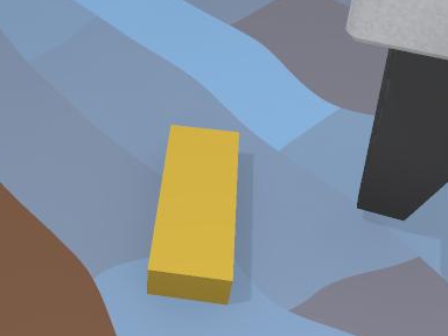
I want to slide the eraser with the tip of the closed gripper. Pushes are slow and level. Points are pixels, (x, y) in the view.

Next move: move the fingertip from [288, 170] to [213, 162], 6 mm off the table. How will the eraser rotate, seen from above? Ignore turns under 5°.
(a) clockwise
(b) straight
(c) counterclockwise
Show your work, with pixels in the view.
In the view, it goes mostly left.
The center of mass is at [196, 206].
The push's line passes above the center of mass.
Pushing left, above the center of mass, turns it counterclockwise.
Answer: c
